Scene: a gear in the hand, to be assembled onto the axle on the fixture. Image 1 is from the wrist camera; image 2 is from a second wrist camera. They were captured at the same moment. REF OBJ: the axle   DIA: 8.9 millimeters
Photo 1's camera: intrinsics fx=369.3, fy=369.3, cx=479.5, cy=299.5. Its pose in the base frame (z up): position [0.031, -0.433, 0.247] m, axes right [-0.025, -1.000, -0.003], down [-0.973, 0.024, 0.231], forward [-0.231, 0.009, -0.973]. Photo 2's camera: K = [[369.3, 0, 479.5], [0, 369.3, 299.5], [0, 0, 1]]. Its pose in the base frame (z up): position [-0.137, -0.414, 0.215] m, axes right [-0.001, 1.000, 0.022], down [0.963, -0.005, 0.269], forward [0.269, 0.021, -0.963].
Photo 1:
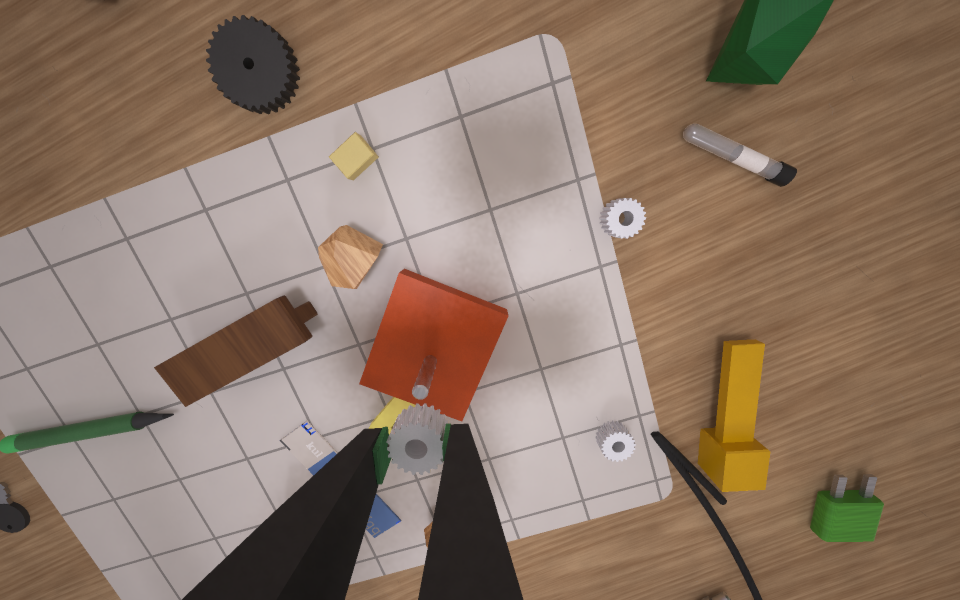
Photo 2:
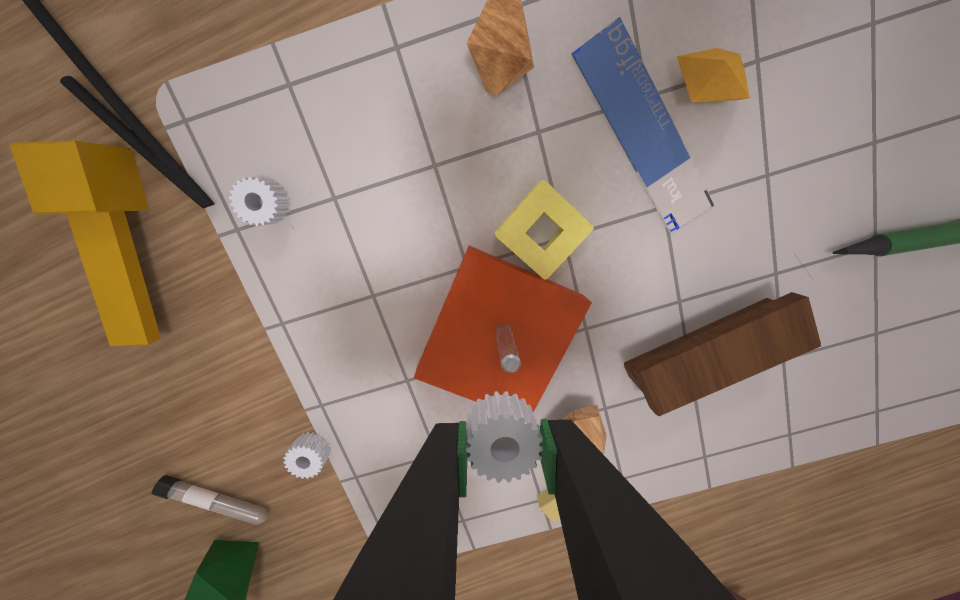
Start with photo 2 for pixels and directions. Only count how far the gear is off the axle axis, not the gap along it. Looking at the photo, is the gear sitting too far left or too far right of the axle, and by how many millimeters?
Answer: Too far left, 8.3 mm
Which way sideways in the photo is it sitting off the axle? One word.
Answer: left
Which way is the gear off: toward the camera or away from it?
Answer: Away from the camera, 1.9 mm.
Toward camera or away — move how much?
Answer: 1.9 mm toward the camera.
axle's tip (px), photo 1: (419, 393)
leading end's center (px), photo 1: (422, 428)
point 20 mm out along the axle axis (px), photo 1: (413, 412)
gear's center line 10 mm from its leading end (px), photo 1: (418, 442)
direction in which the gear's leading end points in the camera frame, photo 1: [0.03, -0.25, 0.97]
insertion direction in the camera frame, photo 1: [0.00, -0.23, 0.97]
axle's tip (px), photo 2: (511, 364)
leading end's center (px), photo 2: (500, 422)
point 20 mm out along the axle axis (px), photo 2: (516, 386)
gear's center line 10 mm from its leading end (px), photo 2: (503, 440)
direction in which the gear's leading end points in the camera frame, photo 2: [-0.05, -0.25, 0.97]
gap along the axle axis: 39.2 mm
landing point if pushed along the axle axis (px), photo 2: (493, 371)
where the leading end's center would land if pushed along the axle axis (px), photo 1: (433, 387)
